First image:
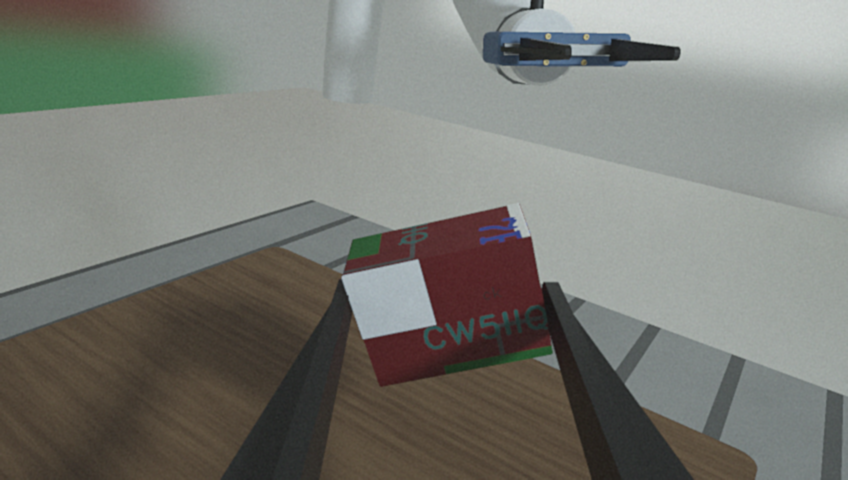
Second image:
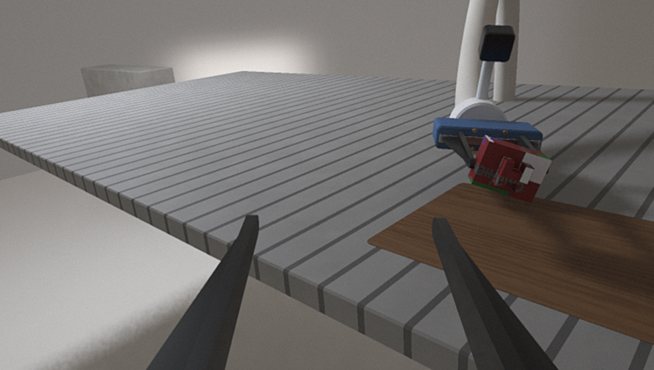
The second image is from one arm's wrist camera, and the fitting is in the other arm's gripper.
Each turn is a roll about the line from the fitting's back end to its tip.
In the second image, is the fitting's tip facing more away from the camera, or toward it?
Toward
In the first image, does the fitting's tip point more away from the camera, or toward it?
Away
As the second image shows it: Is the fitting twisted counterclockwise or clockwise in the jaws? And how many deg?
14° clockwise
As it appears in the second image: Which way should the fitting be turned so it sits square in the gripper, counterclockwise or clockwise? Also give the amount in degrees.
14° counterclockwise
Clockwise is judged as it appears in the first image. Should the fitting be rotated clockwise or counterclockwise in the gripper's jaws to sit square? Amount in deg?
14° clockwise
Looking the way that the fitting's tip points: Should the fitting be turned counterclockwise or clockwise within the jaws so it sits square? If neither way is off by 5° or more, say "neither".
Clockwise
